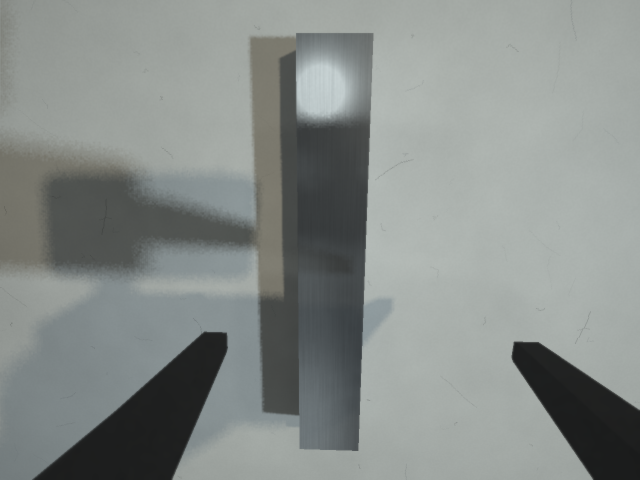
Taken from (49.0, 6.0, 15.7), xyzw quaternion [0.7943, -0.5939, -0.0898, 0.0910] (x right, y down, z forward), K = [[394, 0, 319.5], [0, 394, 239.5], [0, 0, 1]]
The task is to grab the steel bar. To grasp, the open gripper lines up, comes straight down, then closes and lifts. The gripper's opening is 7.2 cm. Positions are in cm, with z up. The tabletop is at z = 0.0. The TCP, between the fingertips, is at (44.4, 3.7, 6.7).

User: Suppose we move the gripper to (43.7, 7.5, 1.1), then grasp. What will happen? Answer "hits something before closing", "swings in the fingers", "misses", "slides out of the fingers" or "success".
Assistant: hits something before closing

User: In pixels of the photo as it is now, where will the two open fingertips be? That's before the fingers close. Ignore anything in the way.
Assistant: (166, 259) and (350, 264)
